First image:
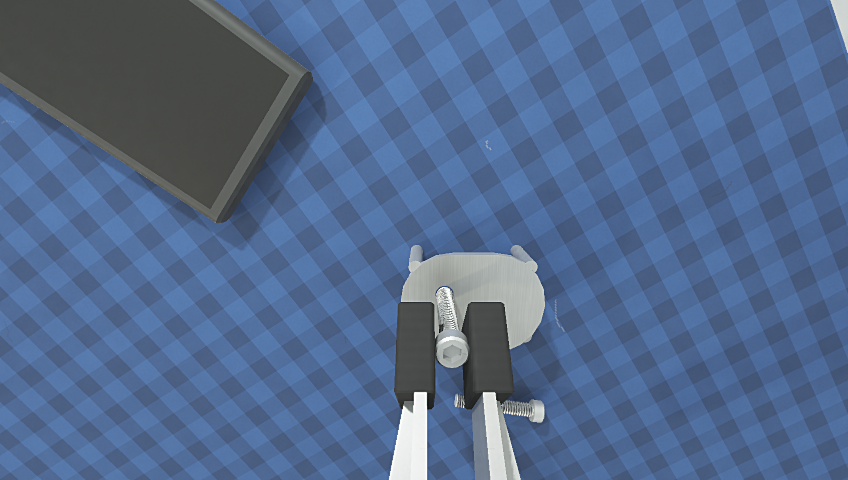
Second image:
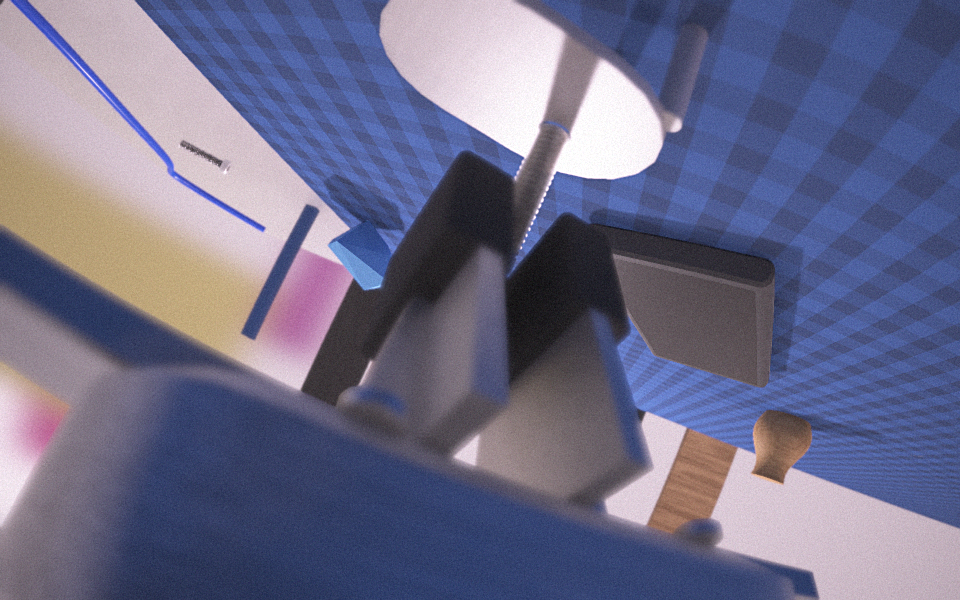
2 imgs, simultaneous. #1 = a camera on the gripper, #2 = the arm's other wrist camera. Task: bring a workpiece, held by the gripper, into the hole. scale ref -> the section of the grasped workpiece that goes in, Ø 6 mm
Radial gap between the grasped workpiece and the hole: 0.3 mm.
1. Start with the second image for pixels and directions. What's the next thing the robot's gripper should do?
It's lined up and straight, so slide it straight in.
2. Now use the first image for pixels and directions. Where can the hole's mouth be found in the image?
(444, 294)
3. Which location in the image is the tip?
(444, 294)
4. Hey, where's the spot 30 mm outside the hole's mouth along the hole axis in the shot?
(449, 335)
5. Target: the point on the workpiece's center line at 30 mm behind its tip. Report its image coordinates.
(449, 335)
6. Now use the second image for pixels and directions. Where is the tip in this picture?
(554, 133)
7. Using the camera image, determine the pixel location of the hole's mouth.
(554, 132)
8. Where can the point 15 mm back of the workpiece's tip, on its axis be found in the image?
(522, 202)
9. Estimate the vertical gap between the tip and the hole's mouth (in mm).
0.1 mm
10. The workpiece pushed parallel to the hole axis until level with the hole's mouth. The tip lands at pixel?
(554, 132)
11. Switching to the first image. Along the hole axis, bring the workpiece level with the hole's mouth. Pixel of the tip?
(444, 294)
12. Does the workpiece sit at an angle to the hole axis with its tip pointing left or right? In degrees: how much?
0°
